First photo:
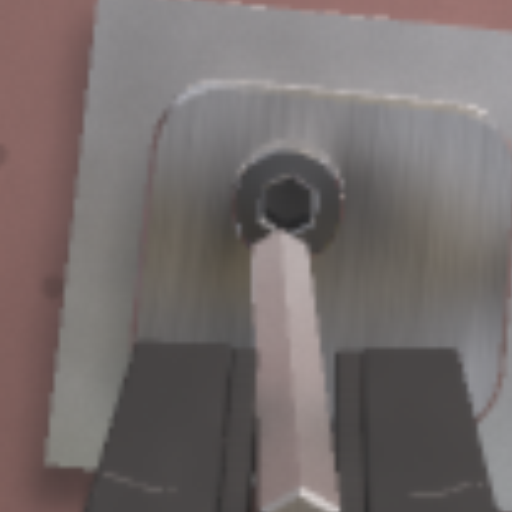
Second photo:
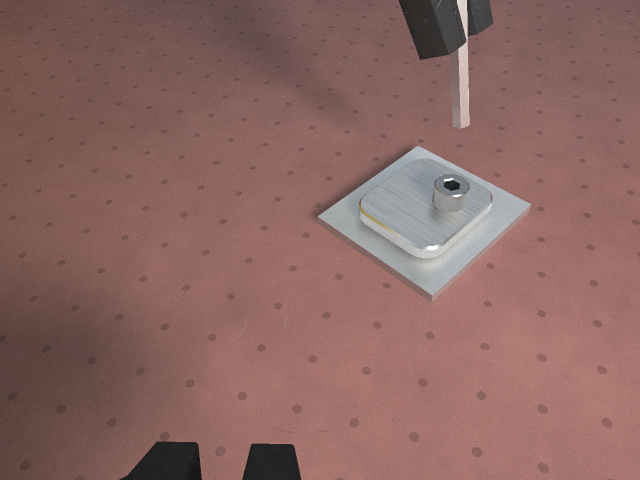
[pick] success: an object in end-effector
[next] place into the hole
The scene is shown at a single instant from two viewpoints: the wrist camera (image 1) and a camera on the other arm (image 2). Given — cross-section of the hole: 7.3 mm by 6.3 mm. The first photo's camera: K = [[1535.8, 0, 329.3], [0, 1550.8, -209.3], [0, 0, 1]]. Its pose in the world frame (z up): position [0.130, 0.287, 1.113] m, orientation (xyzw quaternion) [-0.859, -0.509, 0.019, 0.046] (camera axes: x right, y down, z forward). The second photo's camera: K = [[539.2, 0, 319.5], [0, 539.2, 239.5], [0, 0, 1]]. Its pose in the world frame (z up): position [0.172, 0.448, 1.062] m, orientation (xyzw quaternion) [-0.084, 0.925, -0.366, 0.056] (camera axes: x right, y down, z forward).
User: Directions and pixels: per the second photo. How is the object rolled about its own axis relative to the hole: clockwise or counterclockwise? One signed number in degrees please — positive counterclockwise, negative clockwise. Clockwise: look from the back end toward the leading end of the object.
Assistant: 4
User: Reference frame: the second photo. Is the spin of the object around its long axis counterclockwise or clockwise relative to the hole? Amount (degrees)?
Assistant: counterclockwise, 4°
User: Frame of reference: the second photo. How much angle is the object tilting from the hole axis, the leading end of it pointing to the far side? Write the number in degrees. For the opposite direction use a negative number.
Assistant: -2
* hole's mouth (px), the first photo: [287, 205]
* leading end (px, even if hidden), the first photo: [279, 259]
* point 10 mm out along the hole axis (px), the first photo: [286, 219]
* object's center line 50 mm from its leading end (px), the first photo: [297, 501]
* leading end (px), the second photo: [461, 124]
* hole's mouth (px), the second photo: [452, 184]
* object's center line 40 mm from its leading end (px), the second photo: [457, 20]
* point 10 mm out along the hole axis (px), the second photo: [455, 165]
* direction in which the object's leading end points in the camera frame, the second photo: [0.20, 0.72, 0.66]
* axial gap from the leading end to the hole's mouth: 29.4 mm
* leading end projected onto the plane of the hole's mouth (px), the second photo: [450, 182]
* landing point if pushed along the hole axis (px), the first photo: [283, 213]
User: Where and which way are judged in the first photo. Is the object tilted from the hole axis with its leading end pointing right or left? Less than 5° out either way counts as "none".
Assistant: none
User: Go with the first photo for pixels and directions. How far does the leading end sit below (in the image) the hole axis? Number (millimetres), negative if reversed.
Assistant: 0.9
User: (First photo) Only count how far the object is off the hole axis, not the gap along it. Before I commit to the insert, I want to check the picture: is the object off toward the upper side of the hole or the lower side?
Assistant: It's off toward the lower side in the picture.
